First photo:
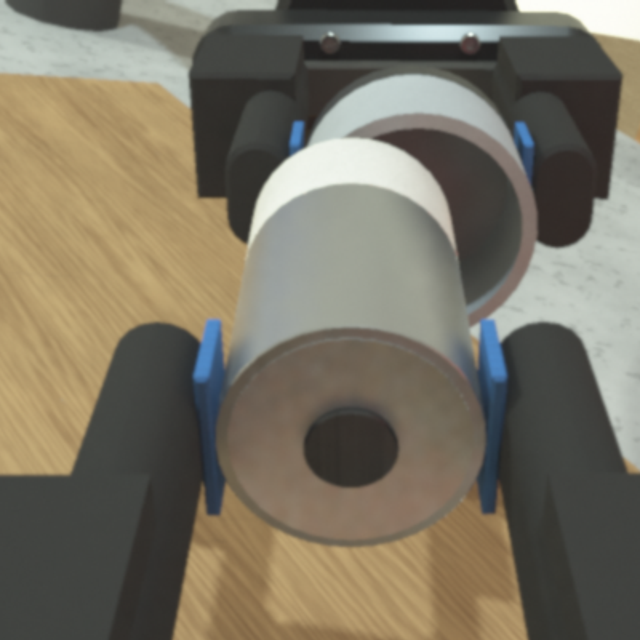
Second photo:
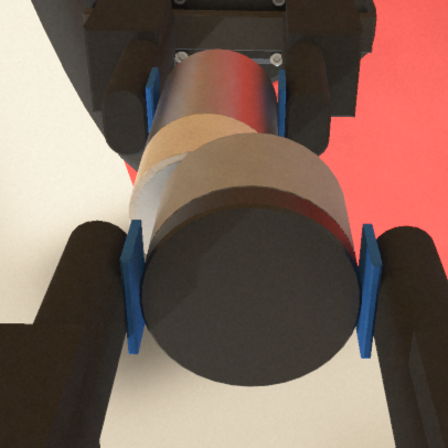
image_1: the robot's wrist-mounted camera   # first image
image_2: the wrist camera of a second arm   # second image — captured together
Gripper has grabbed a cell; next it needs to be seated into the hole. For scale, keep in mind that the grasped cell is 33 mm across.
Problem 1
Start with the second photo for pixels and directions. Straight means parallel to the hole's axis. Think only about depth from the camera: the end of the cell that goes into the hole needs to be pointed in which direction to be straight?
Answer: Toward the camera

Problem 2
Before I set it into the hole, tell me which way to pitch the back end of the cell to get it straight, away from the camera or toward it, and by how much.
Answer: Away from the camera by 3°

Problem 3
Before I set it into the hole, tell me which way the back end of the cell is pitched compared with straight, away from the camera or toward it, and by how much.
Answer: Toward the camera by 3°

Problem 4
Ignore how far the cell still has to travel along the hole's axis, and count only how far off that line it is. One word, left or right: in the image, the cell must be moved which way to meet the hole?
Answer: right

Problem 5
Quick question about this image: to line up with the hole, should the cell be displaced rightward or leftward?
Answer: It should be displaced rightward.

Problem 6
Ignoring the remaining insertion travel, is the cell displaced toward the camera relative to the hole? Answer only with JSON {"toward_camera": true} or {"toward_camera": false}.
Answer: {"toward_camera": false}

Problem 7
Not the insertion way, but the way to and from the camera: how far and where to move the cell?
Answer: 1.2 mm closer to the camera

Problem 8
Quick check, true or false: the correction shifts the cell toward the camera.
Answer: True
